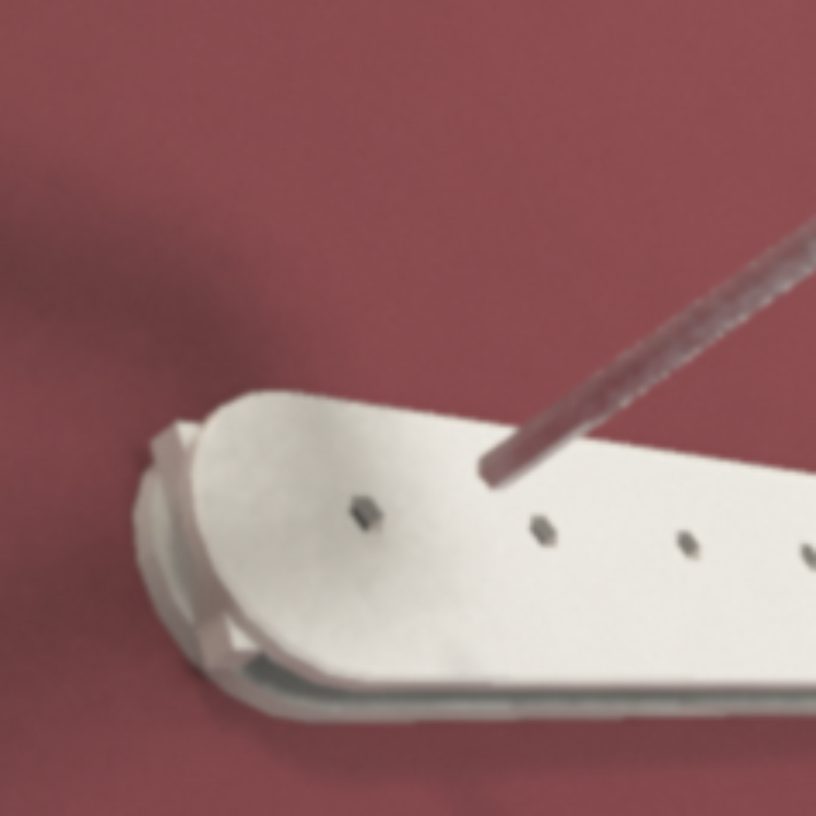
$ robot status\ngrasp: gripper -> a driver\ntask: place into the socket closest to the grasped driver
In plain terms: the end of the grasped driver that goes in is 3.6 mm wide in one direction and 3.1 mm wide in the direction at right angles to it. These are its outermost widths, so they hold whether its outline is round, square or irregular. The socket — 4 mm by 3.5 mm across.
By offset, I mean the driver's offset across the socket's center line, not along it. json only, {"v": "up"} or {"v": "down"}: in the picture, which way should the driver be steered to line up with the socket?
{"v": "up"}
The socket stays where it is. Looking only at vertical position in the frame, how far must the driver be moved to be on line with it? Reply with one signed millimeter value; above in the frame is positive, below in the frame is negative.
+3.4 mm
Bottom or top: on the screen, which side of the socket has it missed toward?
bottom
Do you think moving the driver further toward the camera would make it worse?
Yes
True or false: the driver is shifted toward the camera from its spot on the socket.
True
